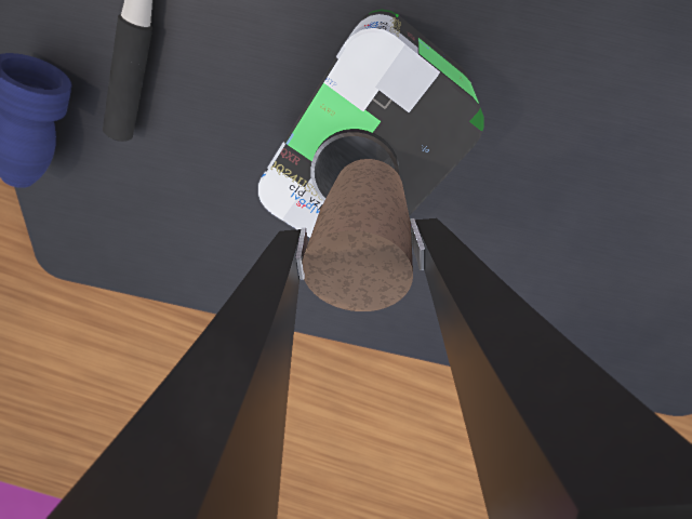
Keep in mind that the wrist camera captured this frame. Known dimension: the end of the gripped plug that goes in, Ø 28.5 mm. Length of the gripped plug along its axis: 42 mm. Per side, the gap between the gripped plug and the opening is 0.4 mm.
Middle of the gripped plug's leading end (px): [369, 188]
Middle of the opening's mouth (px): [354, 175]
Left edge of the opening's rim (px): [314, 167]
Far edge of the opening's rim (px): [347, 210]
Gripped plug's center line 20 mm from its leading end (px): [363, 225]
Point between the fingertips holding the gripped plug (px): [358, 232]
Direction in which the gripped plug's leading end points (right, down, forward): [0.12, -0.67, 0.73]
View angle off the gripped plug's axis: 33.5 degrees
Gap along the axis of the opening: 10.4 mm
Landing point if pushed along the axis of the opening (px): [371, 175]
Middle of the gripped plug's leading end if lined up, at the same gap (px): [351, 188]

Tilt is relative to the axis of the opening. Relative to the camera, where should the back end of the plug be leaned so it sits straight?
Toward the camera

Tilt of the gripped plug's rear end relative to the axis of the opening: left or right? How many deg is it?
1.5 degrees right

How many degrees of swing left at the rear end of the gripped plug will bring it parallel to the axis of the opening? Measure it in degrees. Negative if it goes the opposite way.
1.5

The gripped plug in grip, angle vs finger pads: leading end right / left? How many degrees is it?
8.5 degrees right

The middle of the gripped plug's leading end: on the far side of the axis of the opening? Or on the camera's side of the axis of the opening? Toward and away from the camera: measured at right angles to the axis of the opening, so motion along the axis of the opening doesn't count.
Camera's side

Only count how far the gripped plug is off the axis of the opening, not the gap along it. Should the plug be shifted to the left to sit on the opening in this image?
Yes

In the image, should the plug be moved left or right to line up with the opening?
Left
